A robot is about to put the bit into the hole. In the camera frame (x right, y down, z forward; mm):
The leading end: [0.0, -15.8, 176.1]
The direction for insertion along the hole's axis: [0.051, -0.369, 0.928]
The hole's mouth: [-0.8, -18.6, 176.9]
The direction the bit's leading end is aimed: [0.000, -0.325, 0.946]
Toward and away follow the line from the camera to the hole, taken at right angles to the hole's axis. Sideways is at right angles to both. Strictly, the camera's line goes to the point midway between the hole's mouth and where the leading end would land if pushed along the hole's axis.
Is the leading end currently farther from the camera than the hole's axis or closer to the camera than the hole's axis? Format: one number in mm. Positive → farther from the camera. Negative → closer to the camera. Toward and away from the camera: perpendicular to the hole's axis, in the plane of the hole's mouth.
+2.1

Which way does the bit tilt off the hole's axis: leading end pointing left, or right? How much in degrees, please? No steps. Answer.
left, 2°

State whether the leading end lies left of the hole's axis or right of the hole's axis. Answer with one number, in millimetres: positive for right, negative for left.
+1.3
